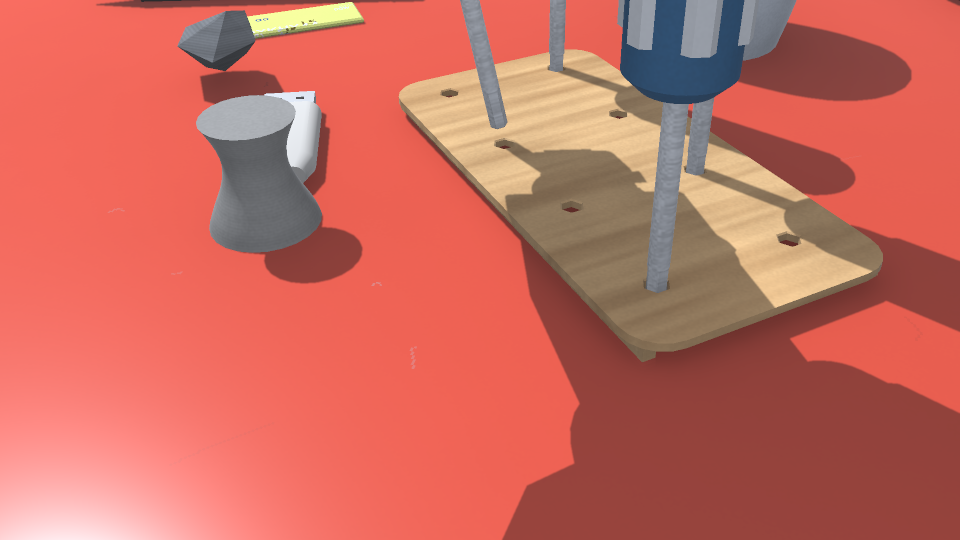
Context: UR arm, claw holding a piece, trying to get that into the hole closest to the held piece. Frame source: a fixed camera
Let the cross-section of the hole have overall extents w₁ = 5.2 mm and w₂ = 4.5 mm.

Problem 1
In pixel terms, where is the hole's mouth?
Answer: (504, 143)
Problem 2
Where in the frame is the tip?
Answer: (499, 125)
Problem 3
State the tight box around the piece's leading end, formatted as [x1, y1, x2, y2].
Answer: [491, 121, 507, 129]
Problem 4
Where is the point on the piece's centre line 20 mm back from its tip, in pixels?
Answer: (481, 51)
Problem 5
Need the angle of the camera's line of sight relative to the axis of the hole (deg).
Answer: 61.4
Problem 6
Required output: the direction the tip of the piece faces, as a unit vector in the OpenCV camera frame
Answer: [0.22, 0.81, 0.54]
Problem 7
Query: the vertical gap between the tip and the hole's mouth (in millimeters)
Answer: 4.1
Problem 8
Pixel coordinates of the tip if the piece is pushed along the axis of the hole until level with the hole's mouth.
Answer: (499, 140)
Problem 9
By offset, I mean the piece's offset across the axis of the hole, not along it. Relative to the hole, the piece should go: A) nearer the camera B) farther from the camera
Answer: A
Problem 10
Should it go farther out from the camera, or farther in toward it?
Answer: Farther in toward the camera, 1.8 mm.
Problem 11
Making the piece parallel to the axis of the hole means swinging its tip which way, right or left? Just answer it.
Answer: left
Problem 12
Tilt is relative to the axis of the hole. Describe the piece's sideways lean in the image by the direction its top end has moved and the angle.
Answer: Left, 11.5°
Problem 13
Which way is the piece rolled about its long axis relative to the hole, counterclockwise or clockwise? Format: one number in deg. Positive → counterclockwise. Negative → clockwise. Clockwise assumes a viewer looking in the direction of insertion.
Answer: -13.9
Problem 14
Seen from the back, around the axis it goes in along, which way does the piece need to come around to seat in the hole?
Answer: Counterclockwise
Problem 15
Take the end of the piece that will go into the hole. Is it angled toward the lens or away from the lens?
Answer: Toward the lens
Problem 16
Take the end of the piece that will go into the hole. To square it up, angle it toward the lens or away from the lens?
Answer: Away from the lens
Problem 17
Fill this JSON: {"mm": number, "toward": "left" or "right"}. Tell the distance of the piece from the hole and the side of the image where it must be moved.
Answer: {"mm": 1.2, "toward": "right"}
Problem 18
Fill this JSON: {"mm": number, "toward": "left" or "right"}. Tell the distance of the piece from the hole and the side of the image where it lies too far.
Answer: {"mm": 1.2, "toward": "left"}
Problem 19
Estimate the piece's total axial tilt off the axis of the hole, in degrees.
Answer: 11.7
